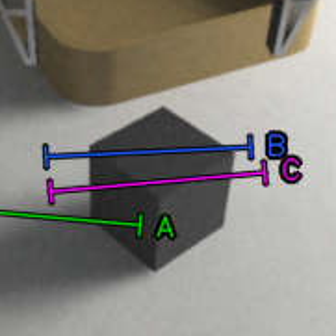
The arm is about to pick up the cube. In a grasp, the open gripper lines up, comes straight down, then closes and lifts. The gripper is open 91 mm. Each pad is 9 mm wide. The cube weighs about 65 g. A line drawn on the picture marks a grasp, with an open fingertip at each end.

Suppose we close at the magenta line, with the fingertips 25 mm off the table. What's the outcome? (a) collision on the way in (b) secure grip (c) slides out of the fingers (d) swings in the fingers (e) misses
b
